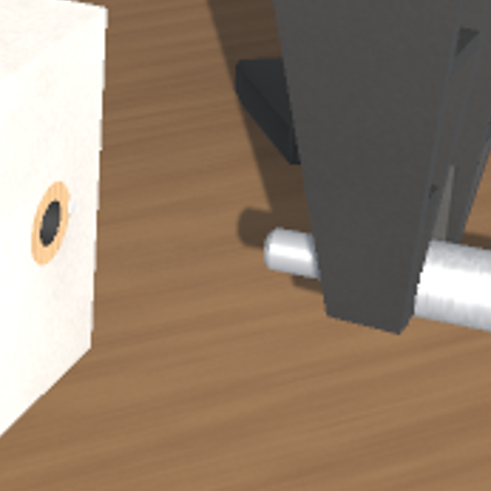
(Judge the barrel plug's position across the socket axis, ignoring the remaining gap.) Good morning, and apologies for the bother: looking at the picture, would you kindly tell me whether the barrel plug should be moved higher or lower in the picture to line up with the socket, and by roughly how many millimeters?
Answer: Lower, by 3.8 mm
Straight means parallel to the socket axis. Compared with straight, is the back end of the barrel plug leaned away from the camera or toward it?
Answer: Away from the camera
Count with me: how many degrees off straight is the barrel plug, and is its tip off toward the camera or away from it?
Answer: 6 degrees, toward the camera.
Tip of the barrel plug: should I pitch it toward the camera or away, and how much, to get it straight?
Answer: Away, 6°
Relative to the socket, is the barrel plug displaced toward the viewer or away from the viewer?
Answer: Away from the viewer
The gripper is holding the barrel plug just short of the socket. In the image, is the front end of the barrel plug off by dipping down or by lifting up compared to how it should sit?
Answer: down
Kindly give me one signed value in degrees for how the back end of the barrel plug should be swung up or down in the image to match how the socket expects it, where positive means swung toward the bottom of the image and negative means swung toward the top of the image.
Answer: +3°
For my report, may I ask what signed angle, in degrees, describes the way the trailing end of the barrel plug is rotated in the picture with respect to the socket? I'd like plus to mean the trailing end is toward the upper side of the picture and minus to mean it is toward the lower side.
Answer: +3°
